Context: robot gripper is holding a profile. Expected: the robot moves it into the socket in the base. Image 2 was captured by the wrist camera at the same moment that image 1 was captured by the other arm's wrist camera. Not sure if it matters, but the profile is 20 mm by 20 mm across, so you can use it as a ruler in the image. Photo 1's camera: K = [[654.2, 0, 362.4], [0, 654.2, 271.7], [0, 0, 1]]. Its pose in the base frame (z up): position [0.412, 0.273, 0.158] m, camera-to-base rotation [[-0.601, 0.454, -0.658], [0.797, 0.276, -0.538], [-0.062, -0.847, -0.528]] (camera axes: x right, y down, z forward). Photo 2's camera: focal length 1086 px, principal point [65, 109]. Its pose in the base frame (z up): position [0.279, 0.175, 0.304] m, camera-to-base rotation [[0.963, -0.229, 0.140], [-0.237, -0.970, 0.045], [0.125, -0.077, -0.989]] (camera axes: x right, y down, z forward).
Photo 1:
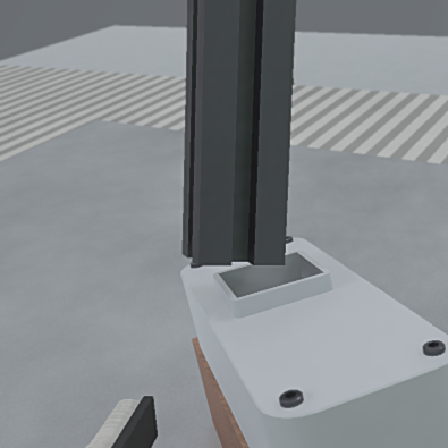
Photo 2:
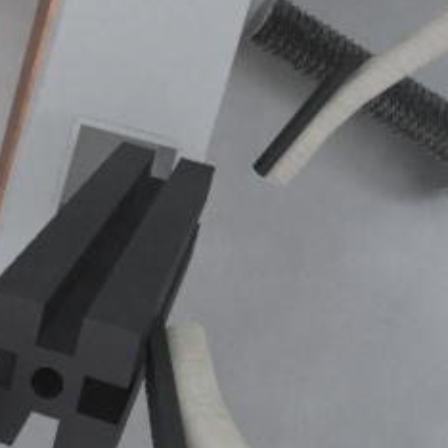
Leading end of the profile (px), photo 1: [231, 259]
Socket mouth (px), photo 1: [269, 273]
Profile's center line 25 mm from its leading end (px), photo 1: [235, 154]
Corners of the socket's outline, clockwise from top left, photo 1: [218, 273], [296, 252], [324, 272], [237, 298]
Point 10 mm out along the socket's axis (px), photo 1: [261, 235]
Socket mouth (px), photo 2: [116, 184]
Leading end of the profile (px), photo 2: [157, 198]
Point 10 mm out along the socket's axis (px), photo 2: [121, 194]
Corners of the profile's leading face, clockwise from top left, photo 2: [122, 141], [215, 166], [192, 256], [101, 229]
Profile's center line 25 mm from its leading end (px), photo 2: [137, 231]
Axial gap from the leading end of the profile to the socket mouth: 0.6 cm
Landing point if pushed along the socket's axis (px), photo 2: [153, 192]
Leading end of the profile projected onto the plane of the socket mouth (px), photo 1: [237, 282]

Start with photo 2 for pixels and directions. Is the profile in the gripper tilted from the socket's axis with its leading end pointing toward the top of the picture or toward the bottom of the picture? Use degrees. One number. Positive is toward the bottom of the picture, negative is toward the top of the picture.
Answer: -2

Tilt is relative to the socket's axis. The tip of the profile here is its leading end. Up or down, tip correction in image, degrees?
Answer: Down 2°

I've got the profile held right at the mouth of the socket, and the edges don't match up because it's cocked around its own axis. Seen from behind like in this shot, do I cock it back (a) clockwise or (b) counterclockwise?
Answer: a

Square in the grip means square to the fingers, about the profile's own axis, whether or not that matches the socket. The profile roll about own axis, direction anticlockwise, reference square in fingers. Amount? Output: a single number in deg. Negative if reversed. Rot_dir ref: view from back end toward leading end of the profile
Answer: -13

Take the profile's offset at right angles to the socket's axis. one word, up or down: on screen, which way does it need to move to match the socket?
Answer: up

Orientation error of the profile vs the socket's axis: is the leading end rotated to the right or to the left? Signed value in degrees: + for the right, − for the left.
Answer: 17

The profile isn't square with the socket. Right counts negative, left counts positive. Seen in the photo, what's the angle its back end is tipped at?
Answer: 17°

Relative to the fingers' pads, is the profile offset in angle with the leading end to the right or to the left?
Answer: Right

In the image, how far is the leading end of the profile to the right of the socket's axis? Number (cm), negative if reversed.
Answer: 0.8
